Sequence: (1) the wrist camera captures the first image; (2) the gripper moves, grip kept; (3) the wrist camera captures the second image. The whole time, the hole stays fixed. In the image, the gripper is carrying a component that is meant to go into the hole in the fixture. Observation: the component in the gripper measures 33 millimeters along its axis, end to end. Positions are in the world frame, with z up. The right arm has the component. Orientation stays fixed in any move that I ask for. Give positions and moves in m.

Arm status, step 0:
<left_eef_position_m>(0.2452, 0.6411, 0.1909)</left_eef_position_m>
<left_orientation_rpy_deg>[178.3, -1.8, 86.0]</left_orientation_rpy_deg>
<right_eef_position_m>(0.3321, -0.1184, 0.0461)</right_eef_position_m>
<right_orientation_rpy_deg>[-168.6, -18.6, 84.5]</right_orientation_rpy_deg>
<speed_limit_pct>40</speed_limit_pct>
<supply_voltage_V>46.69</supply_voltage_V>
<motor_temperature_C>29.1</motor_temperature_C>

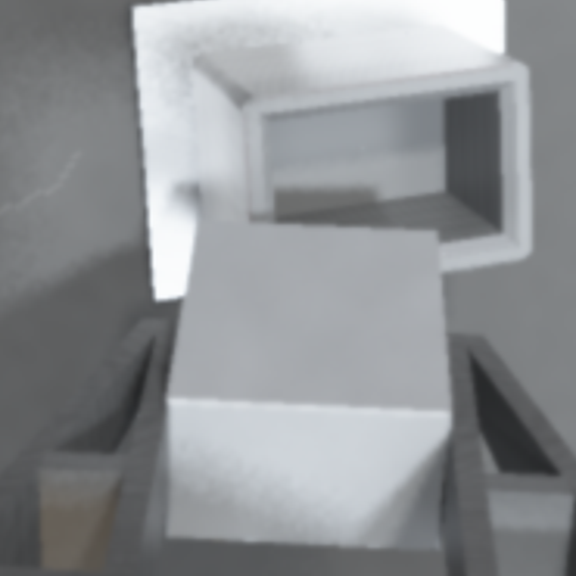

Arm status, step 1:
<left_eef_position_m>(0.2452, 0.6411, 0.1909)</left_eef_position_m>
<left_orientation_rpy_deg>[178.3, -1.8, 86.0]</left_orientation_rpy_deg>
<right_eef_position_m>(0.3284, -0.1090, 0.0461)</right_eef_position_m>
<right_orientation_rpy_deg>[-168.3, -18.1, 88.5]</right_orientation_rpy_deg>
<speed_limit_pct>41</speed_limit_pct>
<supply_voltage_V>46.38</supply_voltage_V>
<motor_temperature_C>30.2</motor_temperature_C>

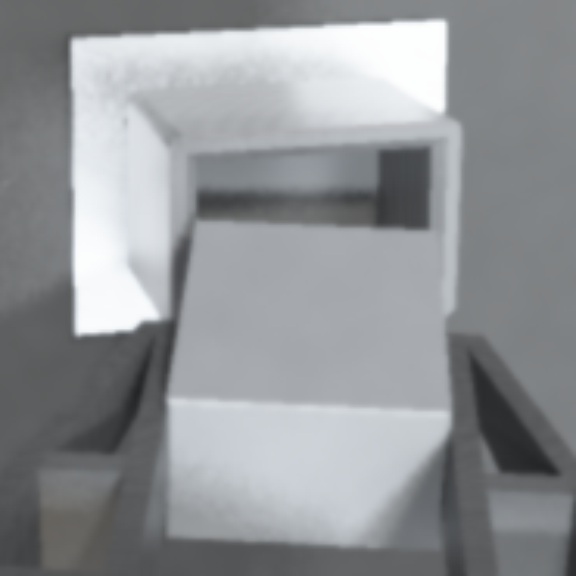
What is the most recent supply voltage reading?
46.38 V
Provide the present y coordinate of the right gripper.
-0.1090
